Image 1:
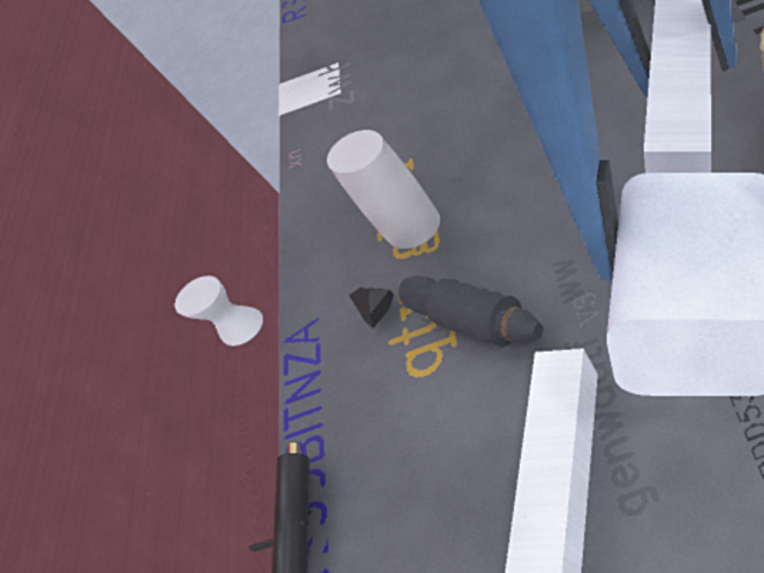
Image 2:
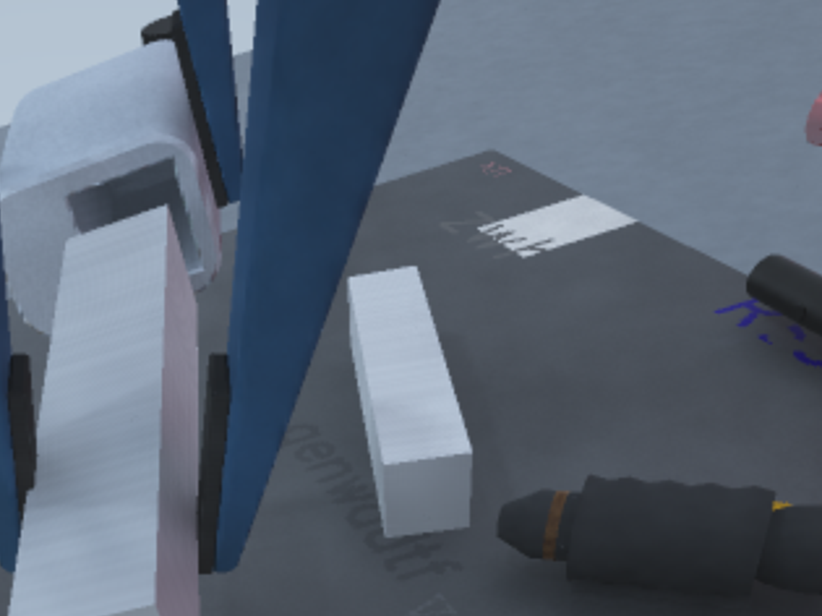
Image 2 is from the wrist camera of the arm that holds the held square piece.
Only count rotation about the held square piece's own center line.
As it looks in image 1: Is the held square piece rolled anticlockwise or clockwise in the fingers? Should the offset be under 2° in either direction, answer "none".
Clockwise

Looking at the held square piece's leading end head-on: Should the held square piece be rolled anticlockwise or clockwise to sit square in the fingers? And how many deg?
Anticlockwise, 19.0°
